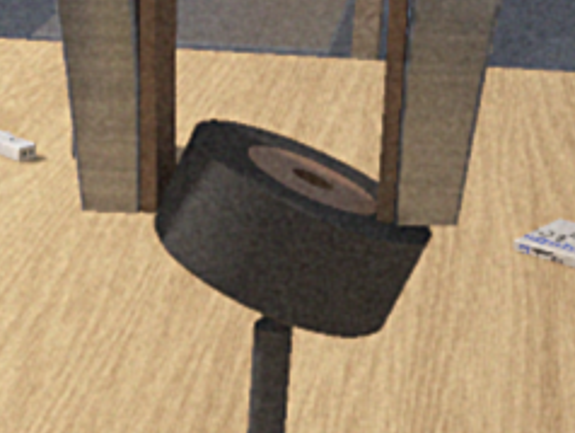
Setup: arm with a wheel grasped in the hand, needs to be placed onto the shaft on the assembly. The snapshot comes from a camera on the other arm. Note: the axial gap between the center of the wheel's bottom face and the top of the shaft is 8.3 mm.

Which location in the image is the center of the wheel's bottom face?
[267, 273]
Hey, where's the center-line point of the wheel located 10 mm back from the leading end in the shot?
[296, 214]
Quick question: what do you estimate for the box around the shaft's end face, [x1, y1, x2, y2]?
[258, 314, 288, 325]
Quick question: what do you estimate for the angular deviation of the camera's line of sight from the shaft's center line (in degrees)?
67.0
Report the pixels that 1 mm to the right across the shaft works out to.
6.5
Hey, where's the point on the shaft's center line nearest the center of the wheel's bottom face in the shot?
[277, 269]
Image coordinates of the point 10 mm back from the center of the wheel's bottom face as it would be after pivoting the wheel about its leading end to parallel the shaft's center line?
[271, 209]
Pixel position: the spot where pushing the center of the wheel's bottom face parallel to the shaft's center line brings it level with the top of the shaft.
[264, 324]
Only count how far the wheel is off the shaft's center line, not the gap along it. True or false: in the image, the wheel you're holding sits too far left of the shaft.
True
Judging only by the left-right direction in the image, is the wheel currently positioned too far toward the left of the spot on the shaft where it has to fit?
Yes
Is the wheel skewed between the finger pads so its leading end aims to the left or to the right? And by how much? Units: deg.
23.2° left
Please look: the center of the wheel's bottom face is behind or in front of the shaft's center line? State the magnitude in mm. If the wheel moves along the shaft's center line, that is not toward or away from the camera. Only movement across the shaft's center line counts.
2.0 mm in front
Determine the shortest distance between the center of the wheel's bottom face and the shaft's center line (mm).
2.5
